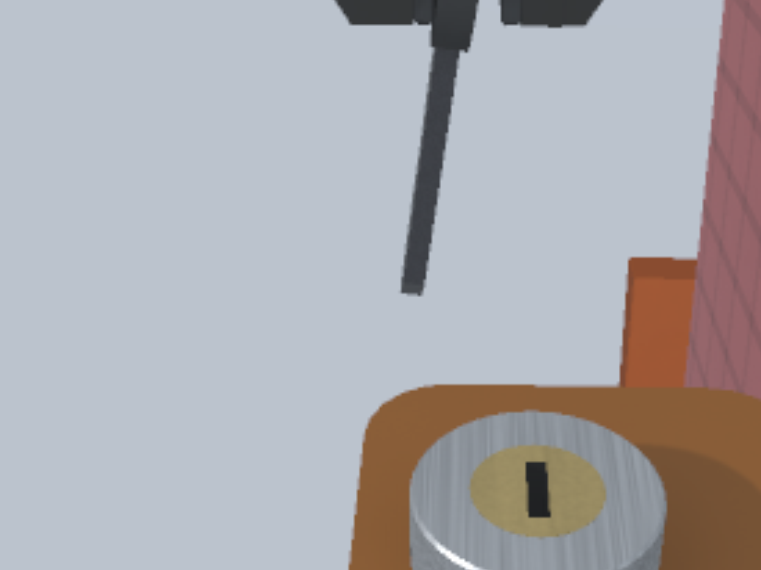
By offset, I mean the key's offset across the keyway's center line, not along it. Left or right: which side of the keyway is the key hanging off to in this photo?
left

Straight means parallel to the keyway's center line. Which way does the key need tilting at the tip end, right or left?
Right

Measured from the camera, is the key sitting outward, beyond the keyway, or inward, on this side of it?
Inward

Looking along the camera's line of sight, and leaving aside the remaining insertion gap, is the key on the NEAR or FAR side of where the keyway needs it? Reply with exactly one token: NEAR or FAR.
NEAR

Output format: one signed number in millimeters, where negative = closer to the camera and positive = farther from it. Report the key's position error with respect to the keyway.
-1.4
